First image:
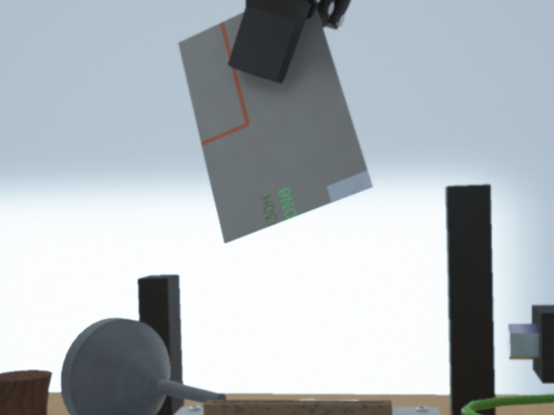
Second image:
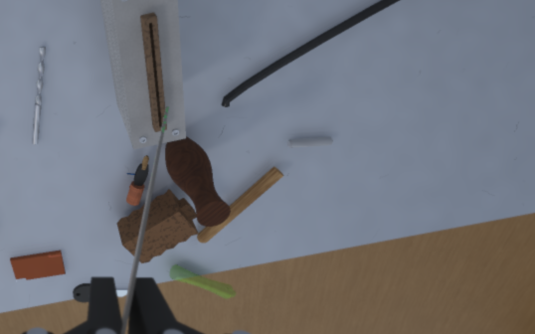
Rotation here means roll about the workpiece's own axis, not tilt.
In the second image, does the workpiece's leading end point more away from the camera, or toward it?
away
